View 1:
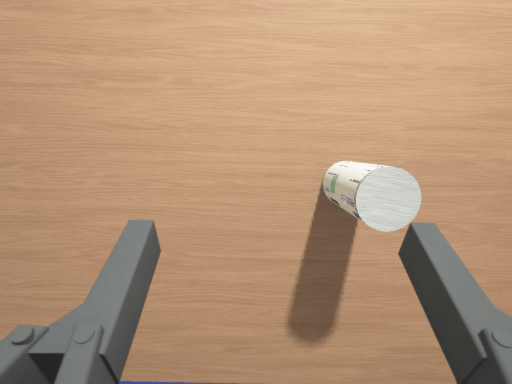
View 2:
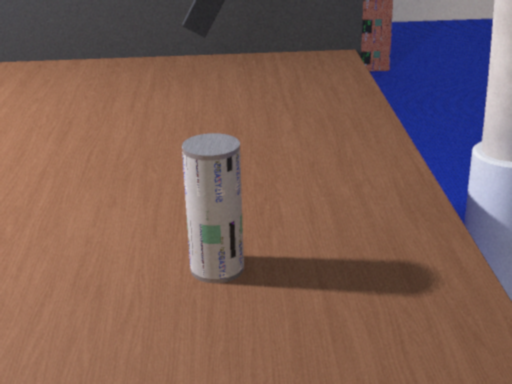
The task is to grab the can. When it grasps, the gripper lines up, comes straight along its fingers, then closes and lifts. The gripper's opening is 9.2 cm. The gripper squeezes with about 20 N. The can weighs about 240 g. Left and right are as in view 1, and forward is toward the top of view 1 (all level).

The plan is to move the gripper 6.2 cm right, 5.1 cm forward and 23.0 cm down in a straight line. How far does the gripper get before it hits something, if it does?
About 16.0 cm
